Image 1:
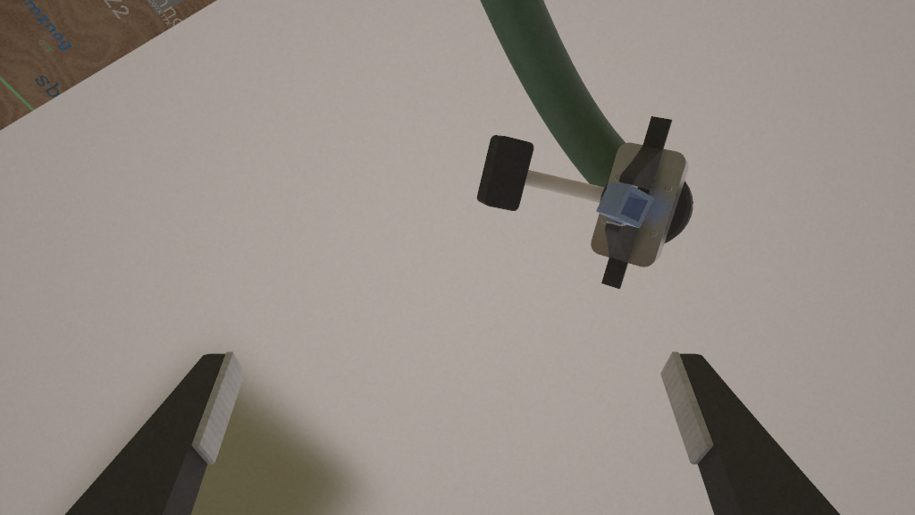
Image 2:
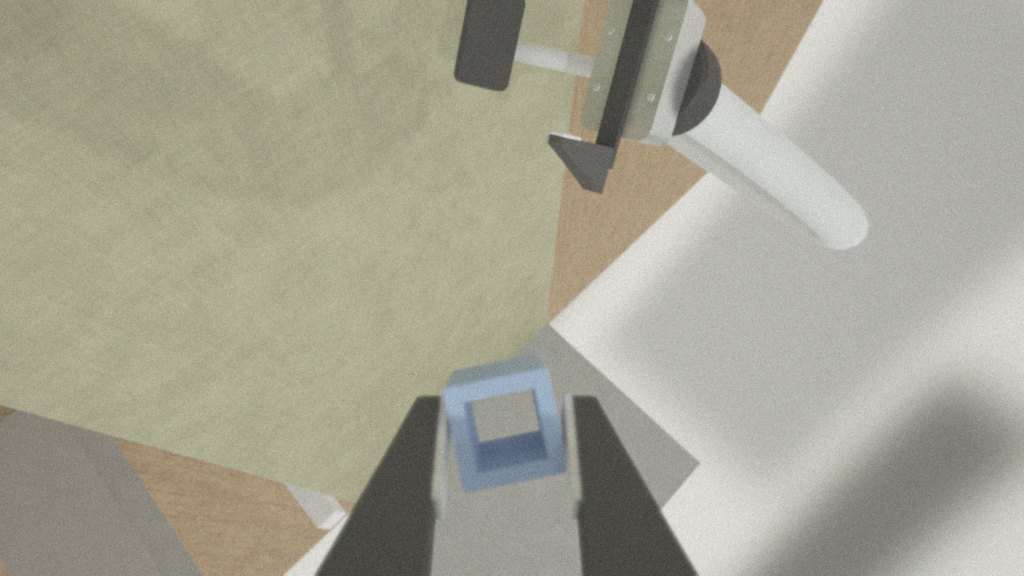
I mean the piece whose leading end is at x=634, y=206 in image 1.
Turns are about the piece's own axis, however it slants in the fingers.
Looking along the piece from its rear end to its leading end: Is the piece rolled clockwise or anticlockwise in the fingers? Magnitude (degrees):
11 degrees anticlockwise
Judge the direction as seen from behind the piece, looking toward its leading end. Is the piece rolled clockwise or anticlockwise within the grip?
Anticlockwise
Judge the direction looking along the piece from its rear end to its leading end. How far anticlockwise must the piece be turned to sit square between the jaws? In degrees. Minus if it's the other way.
-11
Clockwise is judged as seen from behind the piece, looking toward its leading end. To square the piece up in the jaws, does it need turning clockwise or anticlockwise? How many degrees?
11 degrees clockwise
